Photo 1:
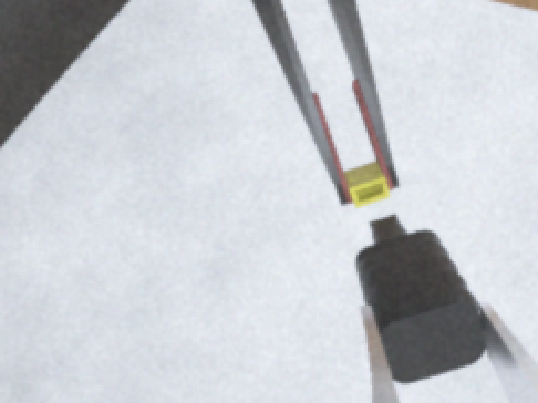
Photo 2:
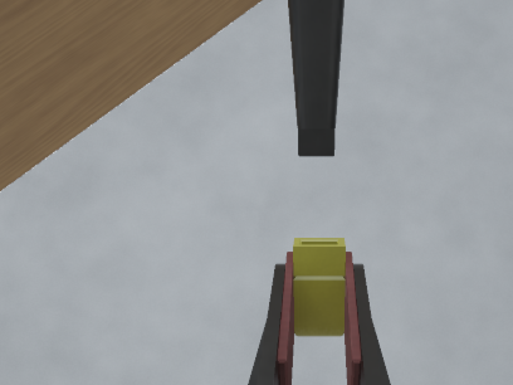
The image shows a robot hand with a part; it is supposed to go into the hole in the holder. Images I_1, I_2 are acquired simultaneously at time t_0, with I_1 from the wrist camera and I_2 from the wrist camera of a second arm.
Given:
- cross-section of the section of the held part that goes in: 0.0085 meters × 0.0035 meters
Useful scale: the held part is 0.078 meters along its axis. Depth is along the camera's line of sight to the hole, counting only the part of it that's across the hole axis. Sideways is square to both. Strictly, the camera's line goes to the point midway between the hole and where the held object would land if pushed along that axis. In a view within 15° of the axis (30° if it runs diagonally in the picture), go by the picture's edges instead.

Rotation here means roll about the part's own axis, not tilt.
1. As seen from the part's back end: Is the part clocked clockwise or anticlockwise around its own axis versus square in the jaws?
anticlockwise
